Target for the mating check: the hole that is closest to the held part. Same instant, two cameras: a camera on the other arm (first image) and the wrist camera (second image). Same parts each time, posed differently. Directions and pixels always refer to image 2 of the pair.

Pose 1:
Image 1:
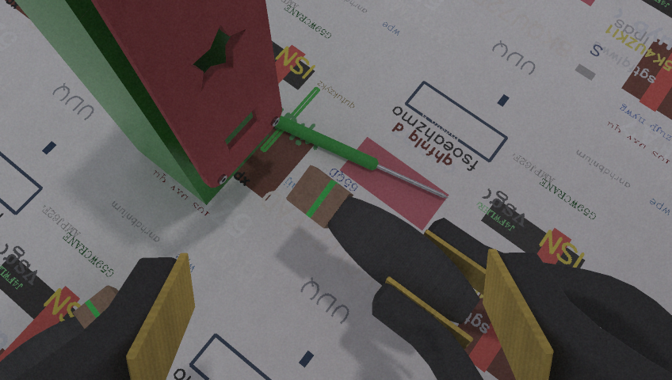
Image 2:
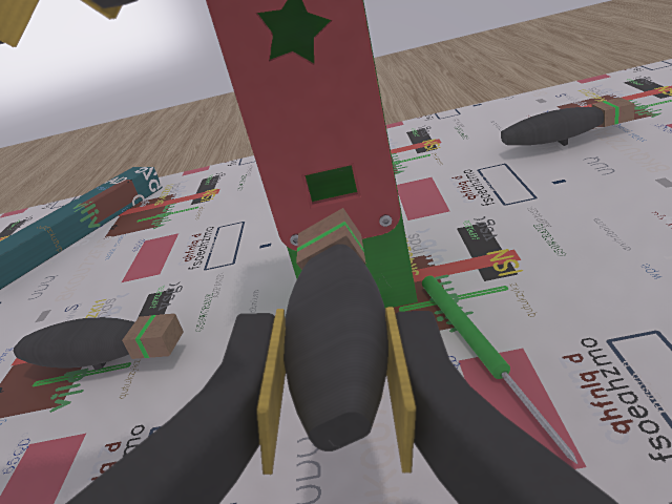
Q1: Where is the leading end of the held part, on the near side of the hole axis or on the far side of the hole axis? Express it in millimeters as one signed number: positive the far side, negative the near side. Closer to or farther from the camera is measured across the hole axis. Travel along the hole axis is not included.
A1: 2.4
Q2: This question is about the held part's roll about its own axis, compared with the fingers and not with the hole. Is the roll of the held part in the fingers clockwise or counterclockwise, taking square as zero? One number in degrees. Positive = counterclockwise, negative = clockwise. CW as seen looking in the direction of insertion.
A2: 31
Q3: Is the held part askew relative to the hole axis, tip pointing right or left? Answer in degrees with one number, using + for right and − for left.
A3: 0
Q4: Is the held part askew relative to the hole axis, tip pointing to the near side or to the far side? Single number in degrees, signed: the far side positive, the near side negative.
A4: 0
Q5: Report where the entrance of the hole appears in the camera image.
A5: (331, 186)

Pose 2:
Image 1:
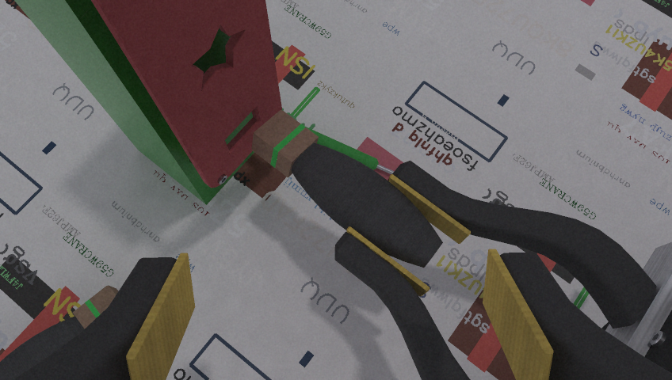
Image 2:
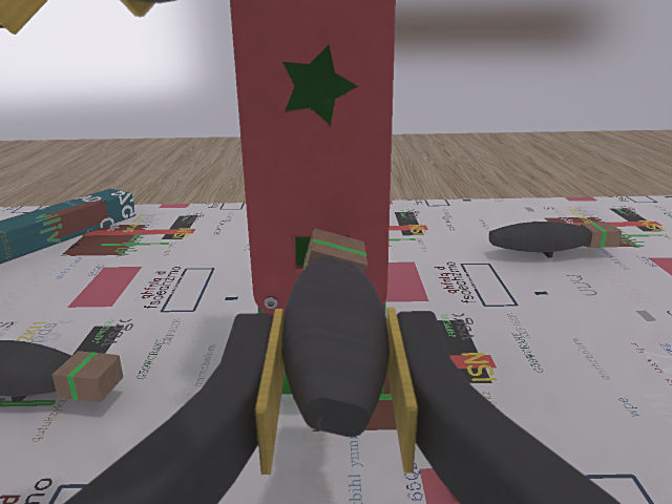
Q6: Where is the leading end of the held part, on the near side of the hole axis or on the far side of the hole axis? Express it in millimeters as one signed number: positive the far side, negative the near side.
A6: -4.8
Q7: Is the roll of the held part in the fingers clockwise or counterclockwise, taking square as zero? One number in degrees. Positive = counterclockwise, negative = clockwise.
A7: -17
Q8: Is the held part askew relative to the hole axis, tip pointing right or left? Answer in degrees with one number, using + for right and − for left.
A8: 0
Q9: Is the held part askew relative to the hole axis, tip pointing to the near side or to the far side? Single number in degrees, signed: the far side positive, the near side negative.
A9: 0
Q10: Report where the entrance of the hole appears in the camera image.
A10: (320, 253)

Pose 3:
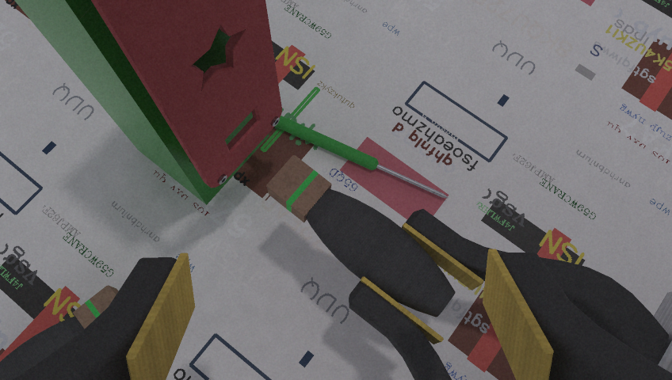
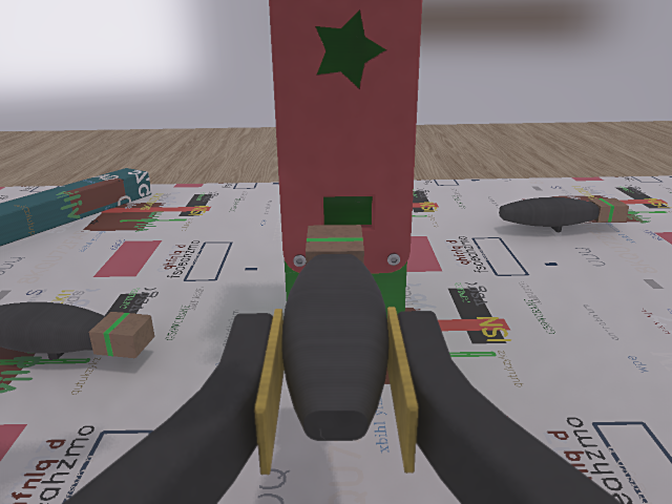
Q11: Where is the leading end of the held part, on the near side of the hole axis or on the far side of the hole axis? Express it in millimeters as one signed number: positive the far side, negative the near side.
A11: 0.5
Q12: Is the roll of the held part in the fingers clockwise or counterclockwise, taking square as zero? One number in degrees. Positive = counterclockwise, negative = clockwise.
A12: 0
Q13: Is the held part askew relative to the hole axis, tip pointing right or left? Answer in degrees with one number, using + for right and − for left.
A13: 0
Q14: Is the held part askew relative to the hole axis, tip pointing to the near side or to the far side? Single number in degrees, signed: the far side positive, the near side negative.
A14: -3
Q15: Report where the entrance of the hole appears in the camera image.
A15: (348, 213)

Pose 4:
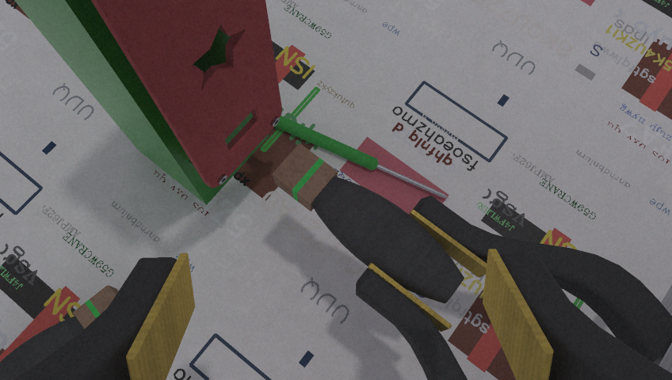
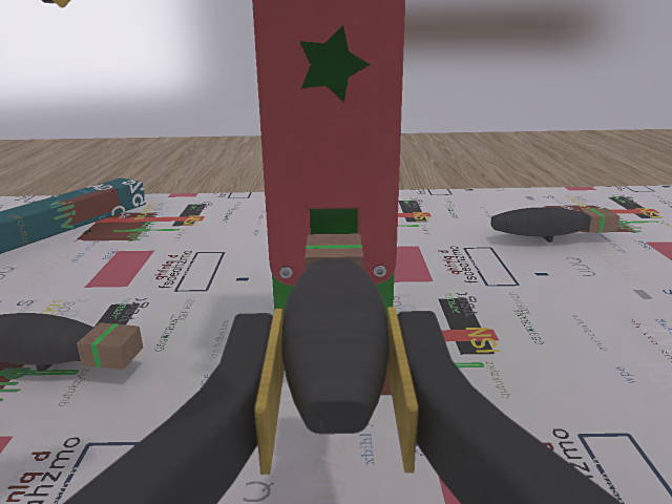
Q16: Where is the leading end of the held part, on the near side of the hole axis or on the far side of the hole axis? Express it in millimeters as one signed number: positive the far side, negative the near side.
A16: 0.0
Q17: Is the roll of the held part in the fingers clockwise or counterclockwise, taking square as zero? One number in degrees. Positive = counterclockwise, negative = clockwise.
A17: 0
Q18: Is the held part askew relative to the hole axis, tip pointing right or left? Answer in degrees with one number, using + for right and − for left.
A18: 0
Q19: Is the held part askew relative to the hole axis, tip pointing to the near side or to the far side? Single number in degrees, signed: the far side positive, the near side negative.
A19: 0
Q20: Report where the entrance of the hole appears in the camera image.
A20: (333, 224)
